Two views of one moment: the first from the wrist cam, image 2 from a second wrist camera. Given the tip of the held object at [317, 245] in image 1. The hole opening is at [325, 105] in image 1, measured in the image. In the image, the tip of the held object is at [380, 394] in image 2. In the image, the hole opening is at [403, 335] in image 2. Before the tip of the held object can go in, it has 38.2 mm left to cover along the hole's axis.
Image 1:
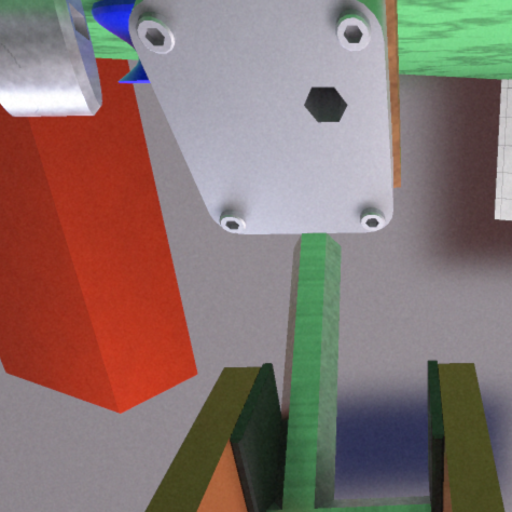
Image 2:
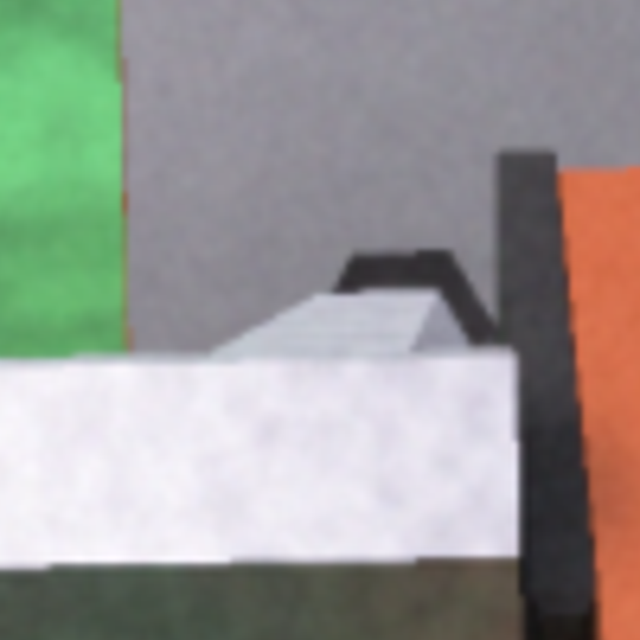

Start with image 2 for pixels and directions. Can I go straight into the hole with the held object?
No. Shift the held object 0.7 mm right. Then slide it straight in.
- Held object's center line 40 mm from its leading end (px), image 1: [306, 460]
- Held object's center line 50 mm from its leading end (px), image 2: [308, 537]
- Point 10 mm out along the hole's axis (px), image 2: [403, 349]
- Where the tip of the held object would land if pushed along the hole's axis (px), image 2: [388, 331]
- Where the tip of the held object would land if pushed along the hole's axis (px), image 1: [329, 106]
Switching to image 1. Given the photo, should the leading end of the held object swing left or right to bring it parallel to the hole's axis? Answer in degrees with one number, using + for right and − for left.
+1
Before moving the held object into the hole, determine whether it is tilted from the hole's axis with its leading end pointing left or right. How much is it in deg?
Left, 1 deg
